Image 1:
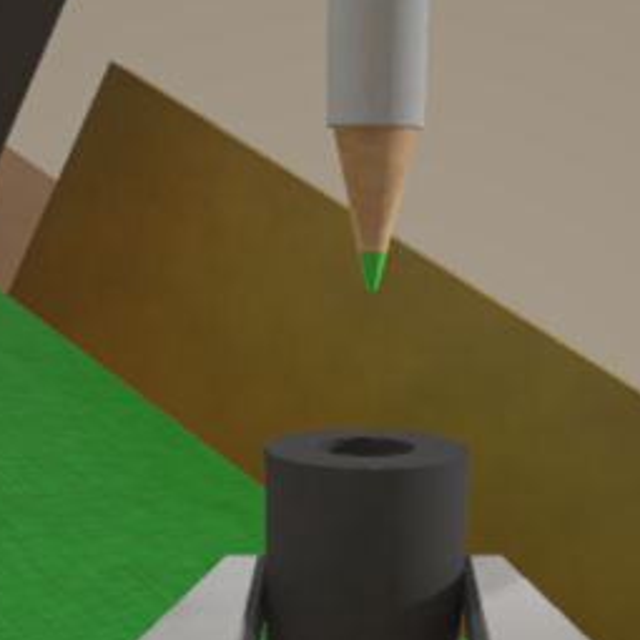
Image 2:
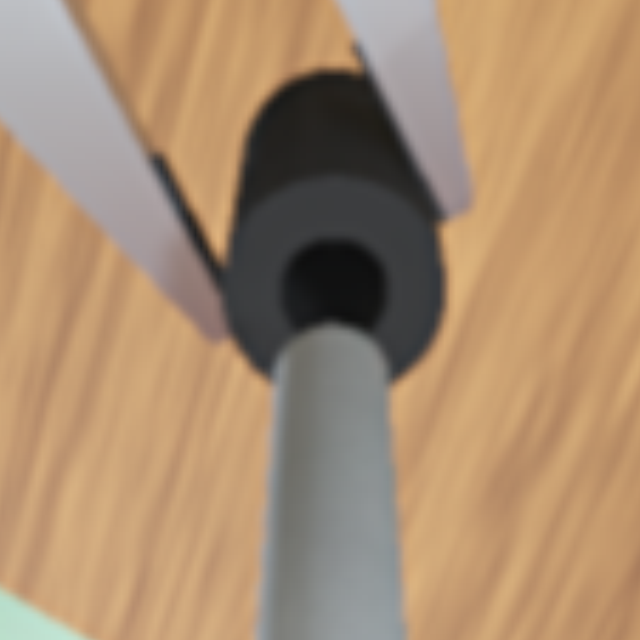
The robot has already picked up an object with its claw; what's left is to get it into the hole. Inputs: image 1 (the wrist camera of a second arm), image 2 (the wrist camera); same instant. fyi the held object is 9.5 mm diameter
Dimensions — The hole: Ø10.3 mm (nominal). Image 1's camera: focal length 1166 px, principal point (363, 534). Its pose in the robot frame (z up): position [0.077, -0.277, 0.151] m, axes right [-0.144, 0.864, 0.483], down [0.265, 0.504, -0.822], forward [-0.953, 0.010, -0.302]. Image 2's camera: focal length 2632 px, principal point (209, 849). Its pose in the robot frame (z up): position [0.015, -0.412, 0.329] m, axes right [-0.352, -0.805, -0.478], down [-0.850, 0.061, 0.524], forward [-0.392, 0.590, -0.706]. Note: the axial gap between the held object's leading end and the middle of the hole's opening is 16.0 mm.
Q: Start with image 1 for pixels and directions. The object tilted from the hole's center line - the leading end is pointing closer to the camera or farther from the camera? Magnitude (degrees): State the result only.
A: 0.0°
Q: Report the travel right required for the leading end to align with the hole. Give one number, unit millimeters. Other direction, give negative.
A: -0.2
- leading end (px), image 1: (371, 290)
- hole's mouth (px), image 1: (366, 446)
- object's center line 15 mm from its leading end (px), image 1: (374, 132)
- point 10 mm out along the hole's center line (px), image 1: (368, 350)
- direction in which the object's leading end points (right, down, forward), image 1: [-0.02, 0.96, 0.27]
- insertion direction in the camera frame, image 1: [-0.02, 0.96, 0.27]
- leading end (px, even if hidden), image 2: (331, 334)
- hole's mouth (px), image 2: (334, 291)
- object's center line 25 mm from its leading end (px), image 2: (331, 415)
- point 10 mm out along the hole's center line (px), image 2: (334, 318)
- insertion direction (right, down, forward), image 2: [0.04, -0.43, 0.90]
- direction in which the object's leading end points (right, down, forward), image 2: [0.04, -0.43, 0.90]
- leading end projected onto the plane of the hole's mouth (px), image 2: (331, 290)
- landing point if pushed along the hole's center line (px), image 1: (368, 447)
